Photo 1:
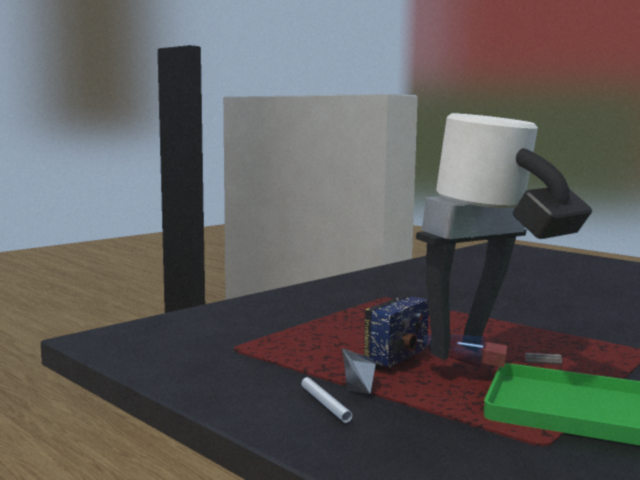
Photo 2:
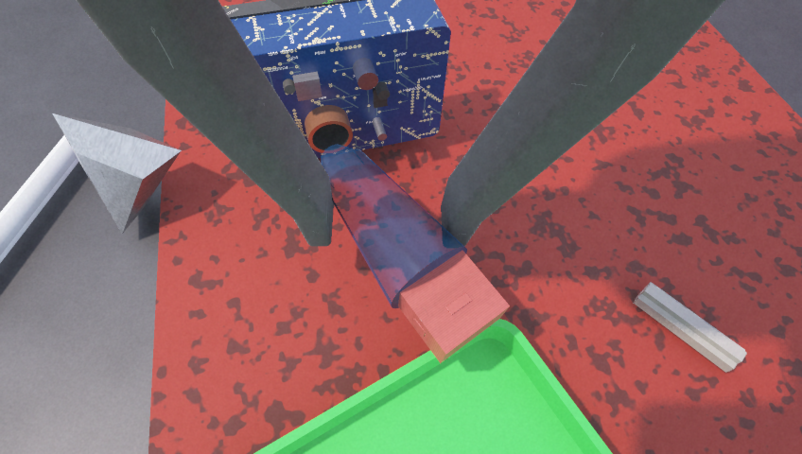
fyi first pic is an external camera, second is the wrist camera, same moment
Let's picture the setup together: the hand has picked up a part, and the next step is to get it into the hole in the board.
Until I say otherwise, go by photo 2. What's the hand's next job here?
Swing the part's tail end 20 degrees to the left and 7 degrees nearer to the camera, pivoting on its tip. Move the part 1.1 mm to the right and 4.8 mm further from the camera. Then guide it straight in.

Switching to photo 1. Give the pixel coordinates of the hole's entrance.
[412, 342]

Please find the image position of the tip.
[423, 340]

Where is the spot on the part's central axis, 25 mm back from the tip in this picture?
[451, 346]

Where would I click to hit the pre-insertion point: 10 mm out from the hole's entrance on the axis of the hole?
[422, 345]

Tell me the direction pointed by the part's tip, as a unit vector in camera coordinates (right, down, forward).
[-0.95, -0.15, 0.26]

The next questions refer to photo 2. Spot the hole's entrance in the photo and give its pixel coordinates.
[330, 137]

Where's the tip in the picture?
[331, 153]

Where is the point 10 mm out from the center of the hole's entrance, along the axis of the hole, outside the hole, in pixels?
[336, 159]

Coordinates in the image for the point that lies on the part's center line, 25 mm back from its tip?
[376, 210]

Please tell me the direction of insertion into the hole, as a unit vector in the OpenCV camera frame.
[-0.27, -0.81, 0.52]

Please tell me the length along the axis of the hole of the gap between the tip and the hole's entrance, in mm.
11.2

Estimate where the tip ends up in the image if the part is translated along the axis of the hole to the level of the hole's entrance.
[324, 128]

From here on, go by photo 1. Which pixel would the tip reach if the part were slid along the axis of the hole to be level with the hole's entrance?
[412, 338]

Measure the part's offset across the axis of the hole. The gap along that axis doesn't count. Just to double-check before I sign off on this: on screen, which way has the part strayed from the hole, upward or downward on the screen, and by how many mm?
Upward, 3.9 mm

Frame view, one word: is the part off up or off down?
up
